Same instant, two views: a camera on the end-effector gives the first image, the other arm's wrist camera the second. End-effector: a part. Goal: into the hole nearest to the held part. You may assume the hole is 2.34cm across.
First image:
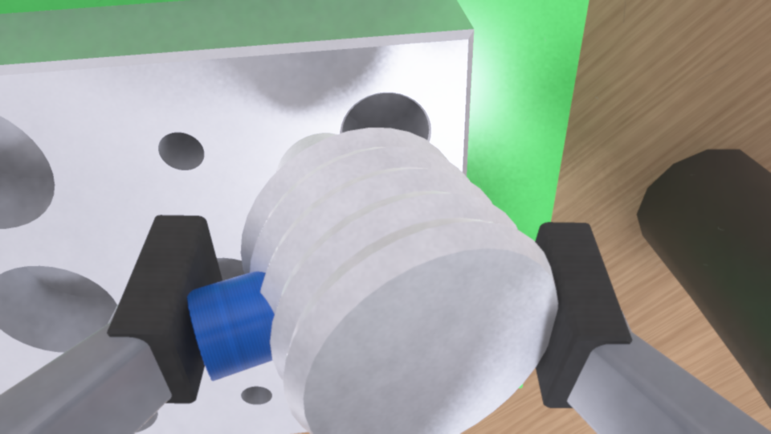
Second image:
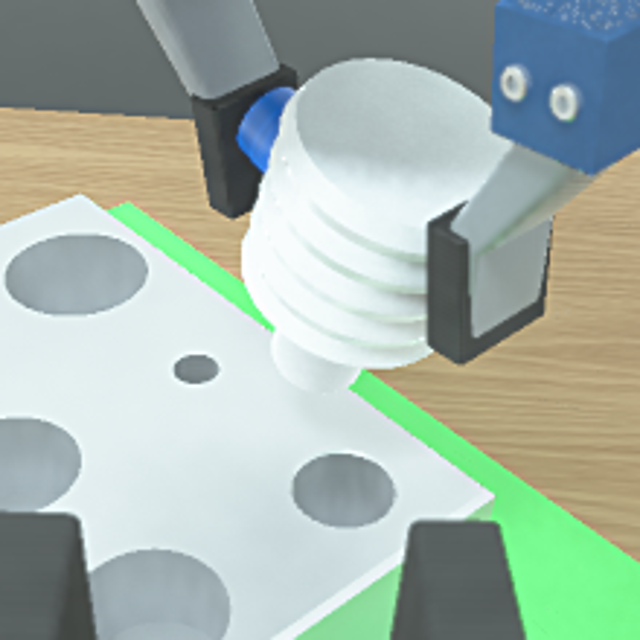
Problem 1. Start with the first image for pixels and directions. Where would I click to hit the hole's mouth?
(385, 134)

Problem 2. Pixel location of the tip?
(319, 172)

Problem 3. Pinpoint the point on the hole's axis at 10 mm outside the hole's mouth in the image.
(389, 154)

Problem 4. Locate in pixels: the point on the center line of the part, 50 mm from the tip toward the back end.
(411, 319)

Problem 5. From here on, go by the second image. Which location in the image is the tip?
(315, 357)

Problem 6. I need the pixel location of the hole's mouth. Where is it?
(343, 487)

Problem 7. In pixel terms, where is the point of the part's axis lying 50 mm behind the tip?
(393, 184)

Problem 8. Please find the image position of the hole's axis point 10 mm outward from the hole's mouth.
(347, 455)

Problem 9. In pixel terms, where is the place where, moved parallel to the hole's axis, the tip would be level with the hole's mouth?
(310, 436)

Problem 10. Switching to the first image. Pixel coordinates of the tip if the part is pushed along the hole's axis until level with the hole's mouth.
(319, 121)

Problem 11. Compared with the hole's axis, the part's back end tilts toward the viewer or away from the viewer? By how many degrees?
toward, 1.9°

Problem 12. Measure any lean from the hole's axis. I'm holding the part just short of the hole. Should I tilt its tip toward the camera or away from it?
Toward the camera.

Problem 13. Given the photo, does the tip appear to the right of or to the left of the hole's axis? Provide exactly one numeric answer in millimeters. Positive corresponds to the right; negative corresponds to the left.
-17.1

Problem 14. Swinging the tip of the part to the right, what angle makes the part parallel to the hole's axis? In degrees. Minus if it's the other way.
17.6

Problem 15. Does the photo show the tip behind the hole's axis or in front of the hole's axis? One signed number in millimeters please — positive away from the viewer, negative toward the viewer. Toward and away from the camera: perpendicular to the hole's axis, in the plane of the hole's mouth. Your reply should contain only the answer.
-5.5
